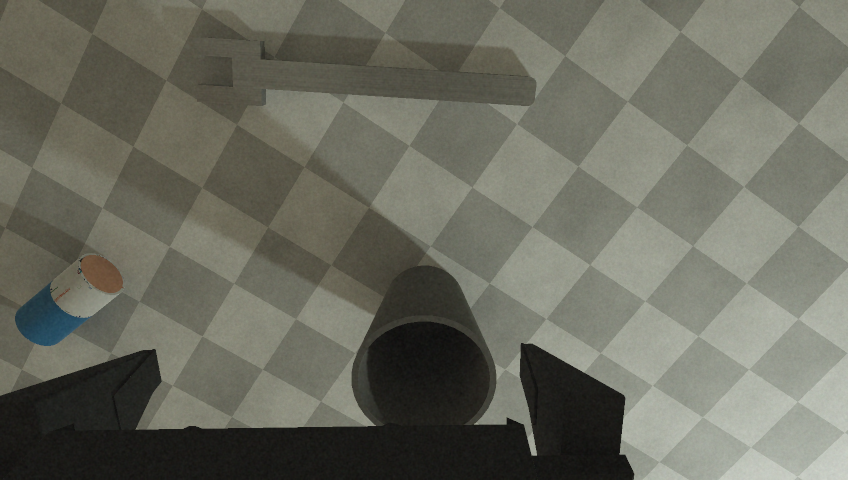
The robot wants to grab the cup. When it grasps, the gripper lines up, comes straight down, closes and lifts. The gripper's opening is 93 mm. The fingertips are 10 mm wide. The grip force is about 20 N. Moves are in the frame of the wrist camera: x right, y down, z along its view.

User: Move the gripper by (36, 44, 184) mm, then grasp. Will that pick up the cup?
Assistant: No.
